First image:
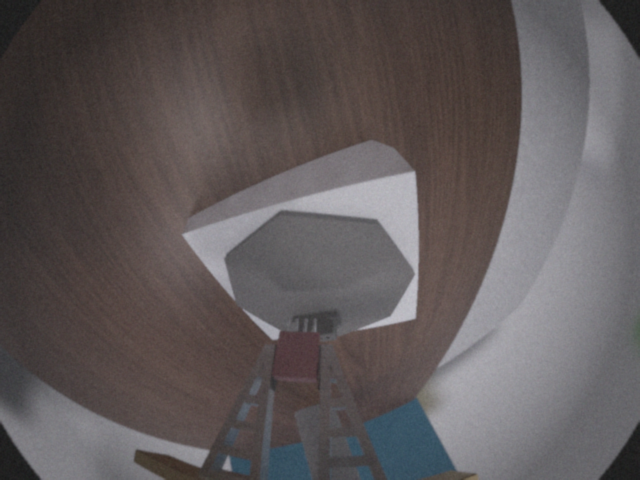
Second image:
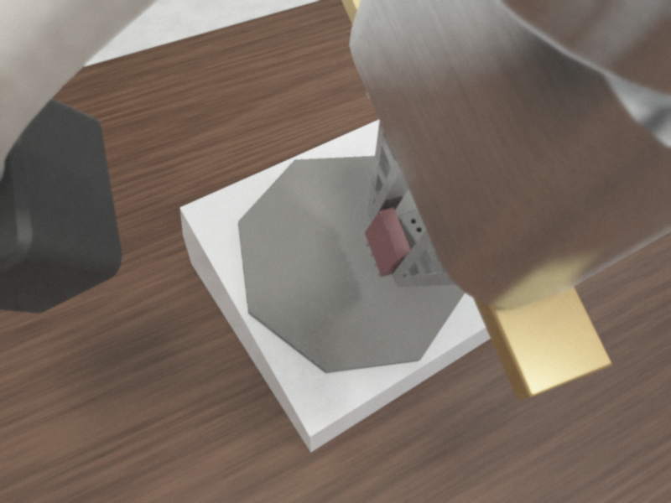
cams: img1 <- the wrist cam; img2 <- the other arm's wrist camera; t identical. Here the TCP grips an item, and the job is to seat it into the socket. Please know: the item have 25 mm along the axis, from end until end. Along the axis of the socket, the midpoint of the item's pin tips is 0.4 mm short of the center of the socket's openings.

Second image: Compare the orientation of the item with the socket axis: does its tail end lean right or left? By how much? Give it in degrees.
1 degree right
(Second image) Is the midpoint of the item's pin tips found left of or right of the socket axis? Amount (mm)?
16.7 mm left
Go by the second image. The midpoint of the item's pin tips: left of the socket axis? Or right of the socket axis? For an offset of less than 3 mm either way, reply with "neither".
Left
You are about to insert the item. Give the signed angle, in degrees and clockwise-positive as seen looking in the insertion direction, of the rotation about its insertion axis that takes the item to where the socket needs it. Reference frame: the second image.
-11°
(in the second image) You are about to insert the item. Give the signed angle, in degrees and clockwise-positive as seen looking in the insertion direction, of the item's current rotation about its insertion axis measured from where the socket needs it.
+11°
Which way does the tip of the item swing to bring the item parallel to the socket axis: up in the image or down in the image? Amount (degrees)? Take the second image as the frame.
2 degrees down
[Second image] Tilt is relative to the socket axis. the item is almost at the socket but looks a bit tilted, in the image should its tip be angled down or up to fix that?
its tip should be angled down.
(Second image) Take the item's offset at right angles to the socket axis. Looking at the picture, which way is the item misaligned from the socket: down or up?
Down
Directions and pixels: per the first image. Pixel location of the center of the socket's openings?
(316, 339)
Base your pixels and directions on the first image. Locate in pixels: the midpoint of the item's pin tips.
(301, 319)
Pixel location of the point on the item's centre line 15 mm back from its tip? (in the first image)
(297, 353)
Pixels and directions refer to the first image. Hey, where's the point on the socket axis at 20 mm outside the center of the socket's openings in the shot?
(315, 380)
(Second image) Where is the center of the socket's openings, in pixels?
(422, 234)
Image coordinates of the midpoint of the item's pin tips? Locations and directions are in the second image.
(373, 259)
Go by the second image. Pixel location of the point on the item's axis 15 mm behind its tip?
(386, 244)
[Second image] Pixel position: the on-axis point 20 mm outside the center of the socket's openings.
(443, 208)
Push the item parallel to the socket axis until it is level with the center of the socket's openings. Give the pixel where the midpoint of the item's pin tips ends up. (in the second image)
(373, 260)
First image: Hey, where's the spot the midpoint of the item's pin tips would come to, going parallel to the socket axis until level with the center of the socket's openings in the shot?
(301, 318)
